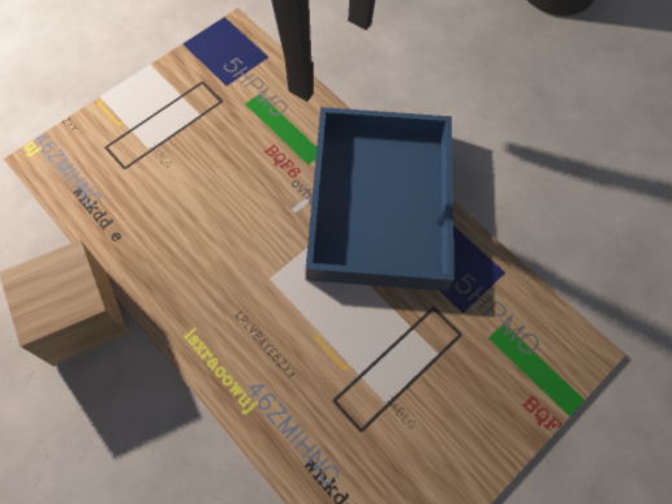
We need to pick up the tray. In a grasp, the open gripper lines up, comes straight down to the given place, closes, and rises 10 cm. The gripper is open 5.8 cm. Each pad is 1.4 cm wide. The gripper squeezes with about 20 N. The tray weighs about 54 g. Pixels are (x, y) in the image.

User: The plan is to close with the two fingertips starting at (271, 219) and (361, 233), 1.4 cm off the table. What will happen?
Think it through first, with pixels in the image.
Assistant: Way in: clear.
The fingers overlap it by 0.6 cm from their tips.
Width at the pads: 0.4 cm
Once gripped, the pads press on it head-on.
Weight: about 54 g
Center of mass: (380, 198), 5.1 cm horizontally from the middle of where it's gripped
The pads can hold that.
Answer: It's held firmly, and lifts cleanly.
